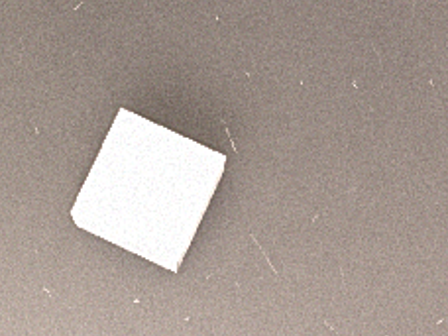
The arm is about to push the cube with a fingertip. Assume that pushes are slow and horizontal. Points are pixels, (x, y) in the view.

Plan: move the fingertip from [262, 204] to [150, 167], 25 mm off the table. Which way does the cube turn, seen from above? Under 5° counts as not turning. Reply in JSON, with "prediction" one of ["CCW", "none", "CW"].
{"prediction": "CCW"}
